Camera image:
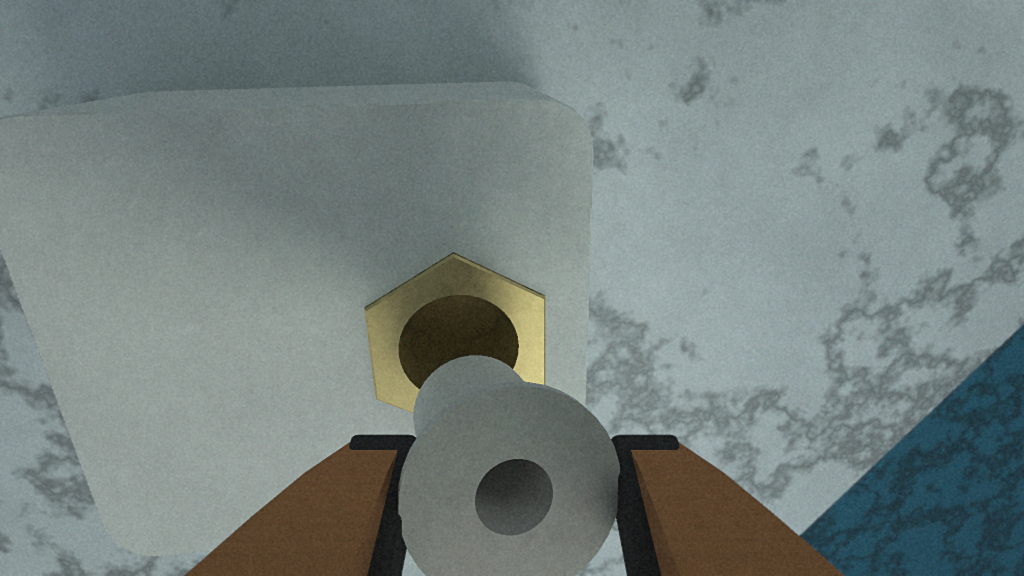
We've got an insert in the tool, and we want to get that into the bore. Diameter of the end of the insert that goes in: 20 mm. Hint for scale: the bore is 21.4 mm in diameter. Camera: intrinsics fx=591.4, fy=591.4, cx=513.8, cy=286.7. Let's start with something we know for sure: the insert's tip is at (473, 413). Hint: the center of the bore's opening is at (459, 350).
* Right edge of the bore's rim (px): (518, 344)
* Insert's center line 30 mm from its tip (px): (513, 494)
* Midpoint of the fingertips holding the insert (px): (514, 454)
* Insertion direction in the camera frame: [-0.12, -0.38, 0.92]
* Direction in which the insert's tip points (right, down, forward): [-0.23, -0.12, 0.97]
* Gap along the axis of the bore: 9.6 mm
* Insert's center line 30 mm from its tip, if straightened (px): (486, 555)
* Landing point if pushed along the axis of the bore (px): (470, 383)

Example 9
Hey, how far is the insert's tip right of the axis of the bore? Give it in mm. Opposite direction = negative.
1.5

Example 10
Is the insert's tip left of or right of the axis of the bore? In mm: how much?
Right, 1.5 mm

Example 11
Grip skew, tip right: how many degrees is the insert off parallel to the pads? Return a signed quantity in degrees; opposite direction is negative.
-13

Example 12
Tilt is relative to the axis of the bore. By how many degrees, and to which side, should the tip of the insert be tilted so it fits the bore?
7° to the right

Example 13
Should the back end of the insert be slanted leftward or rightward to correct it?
It should be slanted leftward.

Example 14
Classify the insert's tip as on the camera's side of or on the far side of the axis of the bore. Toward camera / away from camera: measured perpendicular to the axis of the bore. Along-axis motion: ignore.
Far side

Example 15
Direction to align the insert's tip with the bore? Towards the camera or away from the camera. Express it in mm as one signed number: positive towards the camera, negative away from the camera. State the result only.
7.0

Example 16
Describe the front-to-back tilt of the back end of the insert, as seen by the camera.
Leaning toward the camera

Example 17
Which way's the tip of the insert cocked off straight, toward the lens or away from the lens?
Away
